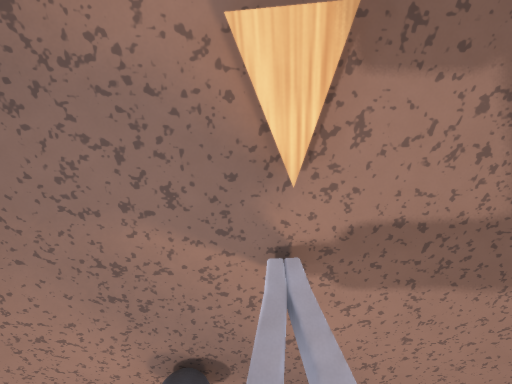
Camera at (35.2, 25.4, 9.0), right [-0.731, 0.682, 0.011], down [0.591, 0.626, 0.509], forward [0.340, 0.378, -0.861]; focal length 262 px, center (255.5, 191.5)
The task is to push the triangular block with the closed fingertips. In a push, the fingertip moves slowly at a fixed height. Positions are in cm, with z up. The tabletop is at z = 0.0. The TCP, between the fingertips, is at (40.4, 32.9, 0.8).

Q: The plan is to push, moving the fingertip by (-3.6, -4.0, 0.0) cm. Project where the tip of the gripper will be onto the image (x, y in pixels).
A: (289, 158)

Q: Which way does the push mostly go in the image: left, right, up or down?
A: up

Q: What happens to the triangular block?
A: It slides along with almost no turn.

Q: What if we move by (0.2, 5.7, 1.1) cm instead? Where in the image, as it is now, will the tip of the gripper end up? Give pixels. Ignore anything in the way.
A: (355, 348)
